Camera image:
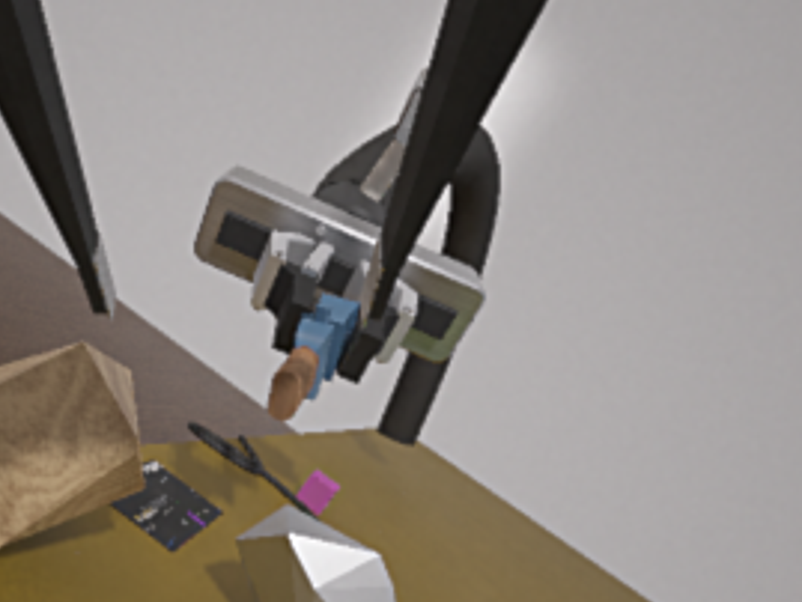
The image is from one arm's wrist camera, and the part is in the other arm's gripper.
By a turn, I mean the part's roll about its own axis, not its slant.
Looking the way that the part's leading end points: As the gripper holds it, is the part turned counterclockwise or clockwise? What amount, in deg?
Clockwise, 13.2 deg

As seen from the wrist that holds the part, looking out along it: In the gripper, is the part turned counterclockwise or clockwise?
Clockwise

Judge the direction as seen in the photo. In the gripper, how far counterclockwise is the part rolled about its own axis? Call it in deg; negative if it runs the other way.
13.2

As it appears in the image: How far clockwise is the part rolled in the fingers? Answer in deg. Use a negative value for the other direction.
-13.2
